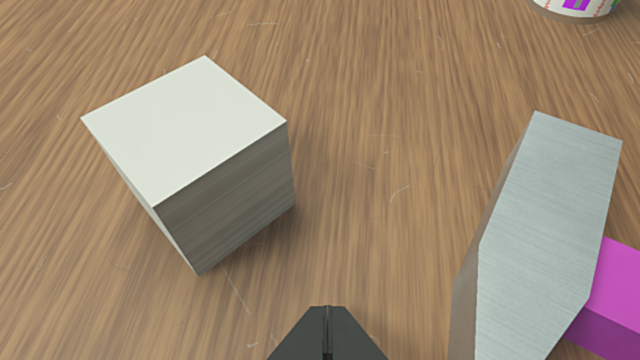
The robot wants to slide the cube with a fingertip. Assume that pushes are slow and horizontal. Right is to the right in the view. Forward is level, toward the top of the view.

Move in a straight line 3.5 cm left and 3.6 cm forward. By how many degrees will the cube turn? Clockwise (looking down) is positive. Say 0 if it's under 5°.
0

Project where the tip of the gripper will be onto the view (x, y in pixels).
(238, 219)
